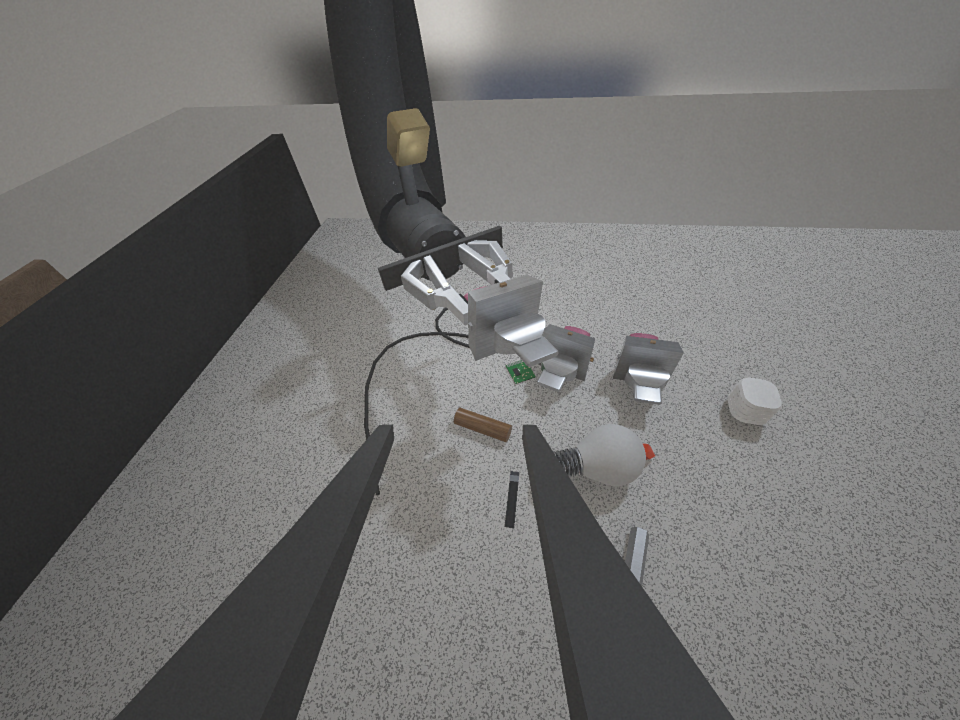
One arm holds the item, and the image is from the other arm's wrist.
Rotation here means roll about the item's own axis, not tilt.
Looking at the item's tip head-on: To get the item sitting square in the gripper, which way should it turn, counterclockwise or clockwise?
Counterclockwise
